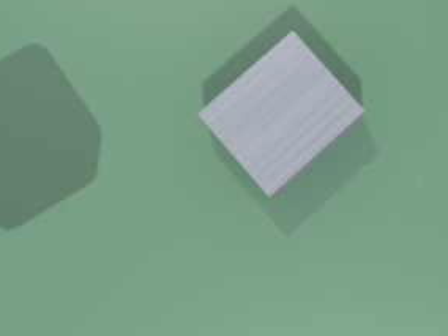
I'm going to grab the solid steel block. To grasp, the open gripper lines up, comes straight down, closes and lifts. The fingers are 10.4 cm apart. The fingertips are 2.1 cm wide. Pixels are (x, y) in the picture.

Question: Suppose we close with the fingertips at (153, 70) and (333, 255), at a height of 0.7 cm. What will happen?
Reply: It's held firmly, and lifts cleanly.
